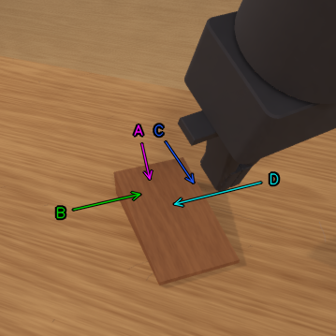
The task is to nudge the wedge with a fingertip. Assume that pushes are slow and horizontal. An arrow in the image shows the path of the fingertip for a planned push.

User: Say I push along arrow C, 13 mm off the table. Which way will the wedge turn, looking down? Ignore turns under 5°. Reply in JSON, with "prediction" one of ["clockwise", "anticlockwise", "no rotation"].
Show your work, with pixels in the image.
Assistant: The push goes from (165, 141) to (193, 182).
In the image, it goes mostly down.
The center of mass is at (166, 207). Projected to the push's height, it's at (166, 201).
The push's line passes right of the center of mass.
Pushing down, right of the center of mass, turns it clockwise.
Answer: {"prediction": "clockwise"}
